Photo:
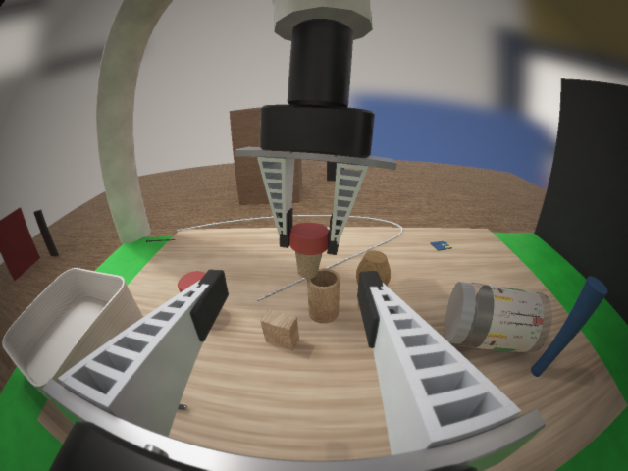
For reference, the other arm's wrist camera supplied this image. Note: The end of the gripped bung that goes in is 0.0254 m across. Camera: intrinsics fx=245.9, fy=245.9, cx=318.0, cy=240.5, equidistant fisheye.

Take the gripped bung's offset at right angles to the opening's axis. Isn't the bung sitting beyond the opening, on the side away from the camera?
Yes
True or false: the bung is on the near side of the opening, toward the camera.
False
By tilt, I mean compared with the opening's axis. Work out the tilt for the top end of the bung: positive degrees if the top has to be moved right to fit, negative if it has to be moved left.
-5°
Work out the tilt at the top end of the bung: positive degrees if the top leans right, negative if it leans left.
+5°
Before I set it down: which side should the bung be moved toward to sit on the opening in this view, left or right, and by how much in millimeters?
Right, 15.3 millimeters
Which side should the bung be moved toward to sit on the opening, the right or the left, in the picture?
right
